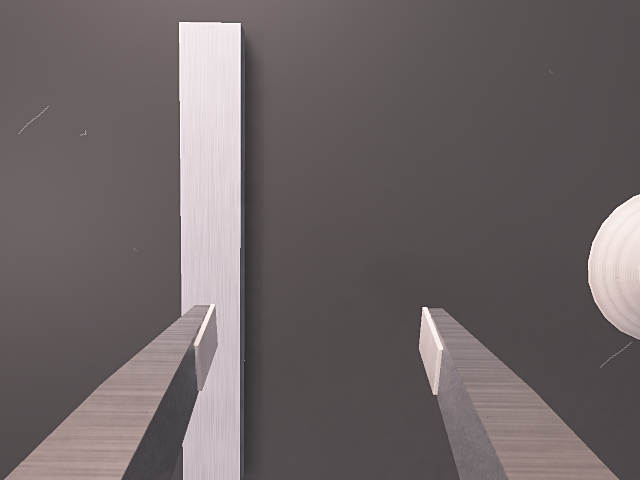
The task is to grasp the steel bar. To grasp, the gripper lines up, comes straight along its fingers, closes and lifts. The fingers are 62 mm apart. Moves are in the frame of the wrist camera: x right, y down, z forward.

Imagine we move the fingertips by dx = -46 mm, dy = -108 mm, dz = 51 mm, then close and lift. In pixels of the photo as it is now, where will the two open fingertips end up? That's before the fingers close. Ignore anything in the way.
(127, 35) and (282, 37)

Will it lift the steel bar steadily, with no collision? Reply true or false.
false
